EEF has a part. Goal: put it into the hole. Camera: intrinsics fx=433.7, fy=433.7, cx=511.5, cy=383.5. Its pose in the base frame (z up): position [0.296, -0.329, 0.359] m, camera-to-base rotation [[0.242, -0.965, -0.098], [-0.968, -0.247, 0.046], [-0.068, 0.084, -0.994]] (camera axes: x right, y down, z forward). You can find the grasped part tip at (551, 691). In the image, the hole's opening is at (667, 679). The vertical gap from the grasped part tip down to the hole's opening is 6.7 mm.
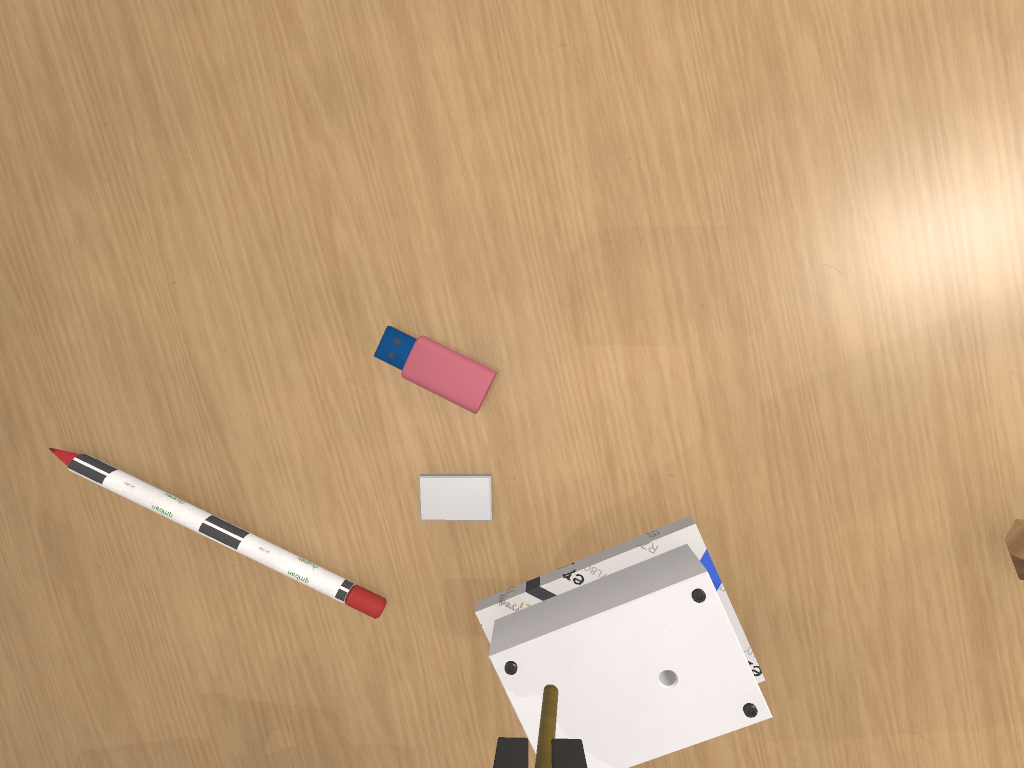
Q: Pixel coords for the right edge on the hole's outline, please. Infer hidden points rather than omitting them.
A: (676, 678)
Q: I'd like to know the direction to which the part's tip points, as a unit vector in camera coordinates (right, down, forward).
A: [0.16, -0.09, 0.98]
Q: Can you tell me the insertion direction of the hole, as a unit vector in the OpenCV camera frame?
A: [0.07, -0.08, 0.99]
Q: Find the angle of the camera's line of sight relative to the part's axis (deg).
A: 40
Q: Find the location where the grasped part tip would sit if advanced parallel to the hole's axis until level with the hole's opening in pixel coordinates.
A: (550, 674)
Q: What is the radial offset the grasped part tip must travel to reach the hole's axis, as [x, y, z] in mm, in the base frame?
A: [9.3, -35.2, 0.0]
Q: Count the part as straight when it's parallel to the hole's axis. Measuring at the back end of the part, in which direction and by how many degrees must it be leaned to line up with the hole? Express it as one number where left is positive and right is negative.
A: -5°
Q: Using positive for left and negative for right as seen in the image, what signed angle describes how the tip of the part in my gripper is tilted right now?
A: -5°
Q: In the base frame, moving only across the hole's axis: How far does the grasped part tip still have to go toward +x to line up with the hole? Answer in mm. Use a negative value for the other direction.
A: 9.3
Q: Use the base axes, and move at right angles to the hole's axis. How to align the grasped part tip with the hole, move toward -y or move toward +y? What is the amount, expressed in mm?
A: 35.2 mm -y
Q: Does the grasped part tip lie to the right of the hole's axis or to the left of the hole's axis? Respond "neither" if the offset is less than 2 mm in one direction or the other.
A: left
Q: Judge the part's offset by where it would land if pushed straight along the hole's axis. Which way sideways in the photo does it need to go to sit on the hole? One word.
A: right
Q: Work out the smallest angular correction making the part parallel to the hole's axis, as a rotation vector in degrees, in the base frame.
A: [5, 1, 0]
